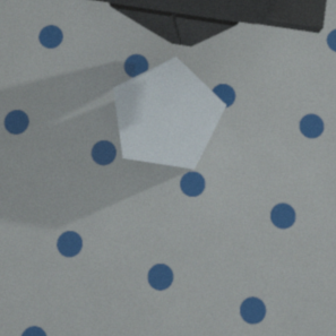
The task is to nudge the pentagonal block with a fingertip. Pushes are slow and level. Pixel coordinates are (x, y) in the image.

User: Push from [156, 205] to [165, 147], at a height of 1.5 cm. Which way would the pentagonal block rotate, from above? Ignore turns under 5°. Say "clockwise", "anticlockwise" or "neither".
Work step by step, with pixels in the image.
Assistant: In the image, it goes mostly up.
The center of mass is at [169, 119].
The push's line passes through the center of mass.
Pushing up, through the center of mass, slides it with almost no turn.
Answer: neither
